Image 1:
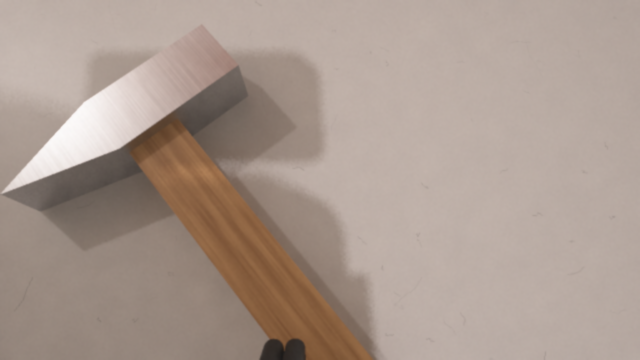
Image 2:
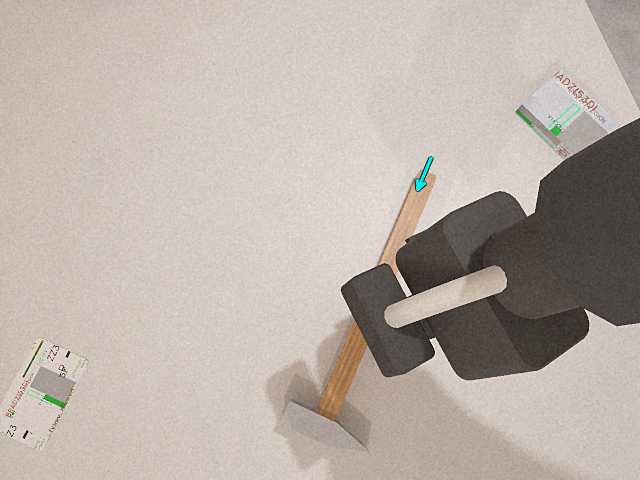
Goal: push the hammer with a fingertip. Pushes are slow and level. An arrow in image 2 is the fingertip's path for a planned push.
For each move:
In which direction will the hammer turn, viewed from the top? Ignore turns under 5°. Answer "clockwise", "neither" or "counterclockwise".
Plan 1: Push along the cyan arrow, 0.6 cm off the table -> neither
